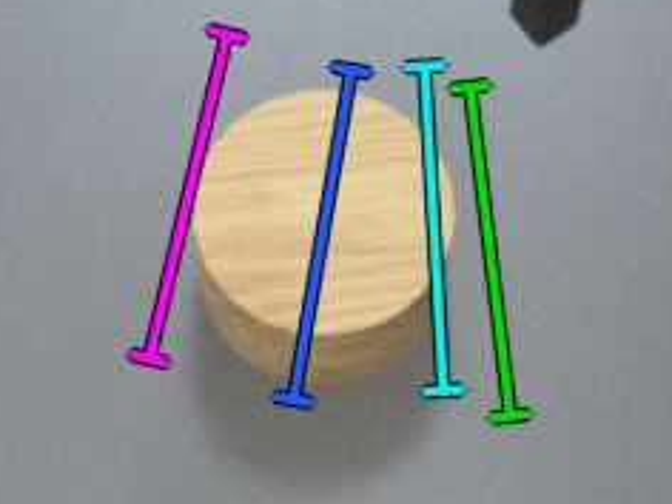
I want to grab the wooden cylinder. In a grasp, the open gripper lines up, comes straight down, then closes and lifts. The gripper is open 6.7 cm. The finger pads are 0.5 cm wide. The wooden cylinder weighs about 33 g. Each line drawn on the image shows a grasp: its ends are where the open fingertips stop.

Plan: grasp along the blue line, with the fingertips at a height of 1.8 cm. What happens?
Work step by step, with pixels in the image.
Open fingertips: [293, 399] and [351, 70]
Way in: clear.
The fingers overlap it by 1.2 cm from their tips.
Width at the pads: 4.7 cm
Once gripped, the pads press on it head-on.
Weight: about 33 g
Center of mass: [322, 238], 0.1 cm horizontally from the middle of where it's gripped
The pads can hold that.
Answer: It's held firmly, and lifts cleanly.
